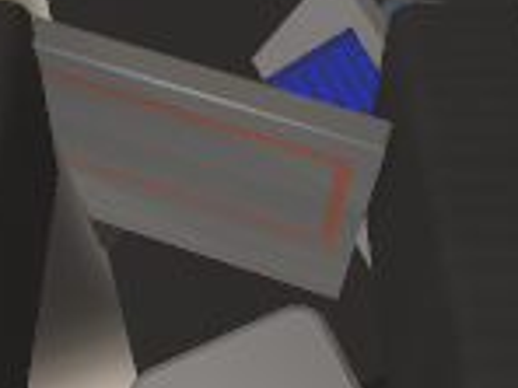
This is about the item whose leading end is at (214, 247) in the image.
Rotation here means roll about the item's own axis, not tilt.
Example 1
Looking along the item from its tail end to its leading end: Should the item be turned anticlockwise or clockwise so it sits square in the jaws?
anticlockwise
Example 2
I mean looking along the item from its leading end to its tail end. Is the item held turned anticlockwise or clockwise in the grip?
anticlockwise
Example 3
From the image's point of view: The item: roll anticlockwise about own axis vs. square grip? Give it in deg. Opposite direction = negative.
-20
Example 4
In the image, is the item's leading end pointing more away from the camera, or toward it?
away
